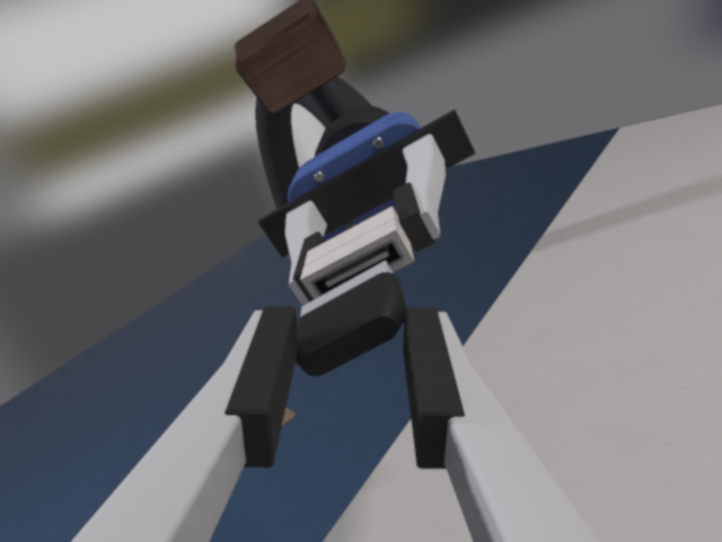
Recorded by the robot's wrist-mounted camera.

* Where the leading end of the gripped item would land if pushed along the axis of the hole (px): (349, 267)
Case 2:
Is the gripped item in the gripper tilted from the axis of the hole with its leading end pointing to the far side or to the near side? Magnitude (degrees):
Far side, 1.4°
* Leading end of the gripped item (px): (347, 291)
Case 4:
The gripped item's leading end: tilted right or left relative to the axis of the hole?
Left
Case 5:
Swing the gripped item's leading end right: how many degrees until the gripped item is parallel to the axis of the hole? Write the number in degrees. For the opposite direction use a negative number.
+2.1
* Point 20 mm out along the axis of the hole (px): (355, 300)
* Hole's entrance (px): (356, 270)
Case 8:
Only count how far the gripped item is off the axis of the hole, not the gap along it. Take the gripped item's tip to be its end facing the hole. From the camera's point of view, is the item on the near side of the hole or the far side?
The near side.
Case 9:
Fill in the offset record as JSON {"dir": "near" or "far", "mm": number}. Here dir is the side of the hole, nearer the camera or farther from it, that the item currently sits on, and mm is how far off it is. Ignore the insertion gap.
{"dir": "near", "mm": 1}
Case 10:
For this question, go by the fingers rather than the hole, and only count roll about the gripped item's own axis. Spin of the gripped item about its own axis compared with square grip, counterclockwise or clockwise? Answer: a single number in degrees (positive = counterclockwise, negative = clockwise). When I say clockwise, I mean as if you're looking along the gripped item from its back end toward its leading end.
+30.7
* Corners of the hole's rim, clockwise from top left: (313, 282), (392, 241), (401, 257), (323, 297)
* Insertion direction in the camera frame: [0.01, -0.42, 0.91]
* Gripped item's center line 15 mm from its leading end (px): (348, 316)
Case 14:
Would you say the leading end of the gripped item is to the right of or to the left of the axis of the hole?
Left
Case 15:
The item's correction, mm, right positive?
2 mm
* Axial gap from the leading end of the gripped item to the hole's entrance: 16 mm
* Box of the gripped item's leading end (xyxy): [302, 260, 394, 320]
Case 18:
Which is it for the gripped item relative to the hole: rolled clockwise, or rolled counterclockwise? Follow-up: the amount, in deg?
Counterclockwise, 1.0°
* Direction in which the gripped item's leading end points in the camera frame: [-0.03, -0.40, 0.92]
